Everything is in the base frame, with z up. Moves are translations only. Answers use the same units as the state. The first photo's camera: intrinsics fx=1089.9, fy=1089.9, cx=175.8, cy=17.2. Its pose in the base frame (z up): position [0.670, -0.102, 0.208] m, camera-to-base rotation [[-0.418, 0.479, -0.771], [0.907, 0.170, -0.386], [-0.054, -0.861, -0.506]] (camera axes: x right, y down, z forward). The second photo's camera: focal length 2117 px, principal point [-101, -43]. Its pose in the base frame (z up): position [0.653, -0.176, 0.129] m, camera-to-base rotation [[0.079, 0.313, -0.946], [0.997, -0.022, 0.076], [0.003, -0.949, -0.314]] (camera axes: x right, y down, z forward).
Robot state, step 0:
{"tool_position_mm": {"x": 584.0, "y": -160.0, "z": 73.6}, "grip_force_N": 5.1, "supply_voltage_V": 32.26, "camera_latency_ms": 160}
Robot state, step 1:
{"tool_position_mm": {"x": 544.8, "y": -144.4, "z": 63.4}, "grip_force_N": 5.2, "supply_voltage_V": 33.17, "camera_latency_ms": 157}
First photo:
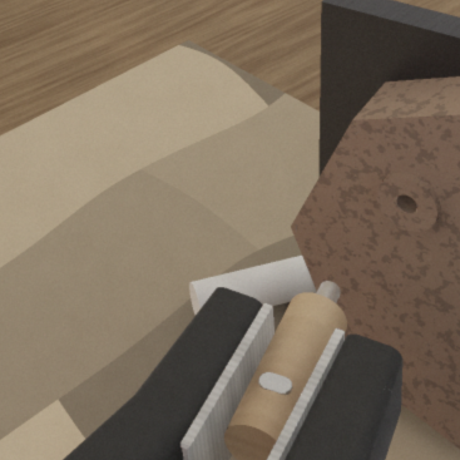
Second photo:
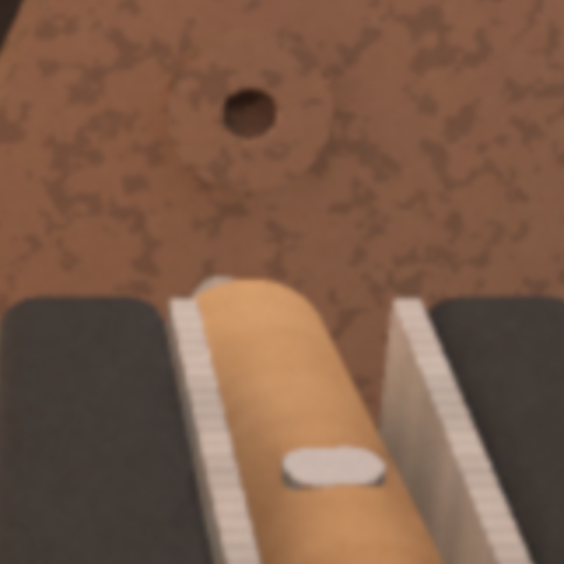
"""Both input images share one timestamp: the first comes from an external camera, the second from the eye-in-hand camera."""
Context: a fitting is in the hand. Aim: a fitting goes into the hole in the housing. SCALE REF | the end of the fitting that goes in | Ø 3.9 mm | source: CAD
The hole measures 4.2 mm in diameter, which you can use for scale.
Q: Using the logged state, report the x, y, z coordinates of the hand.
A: {"x": 544.8, "y": -144.4, "z": 63.4}
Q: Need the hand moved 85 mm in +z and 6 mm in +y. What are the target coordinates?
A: {"x": 544.8, "y": -138.4, "z": 148.4}
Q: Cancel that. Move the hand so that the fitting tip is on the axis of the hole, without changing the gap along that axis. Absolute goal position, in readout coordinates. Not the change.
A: {"x": 545.4, "y": -140.8, "z": 66.5}
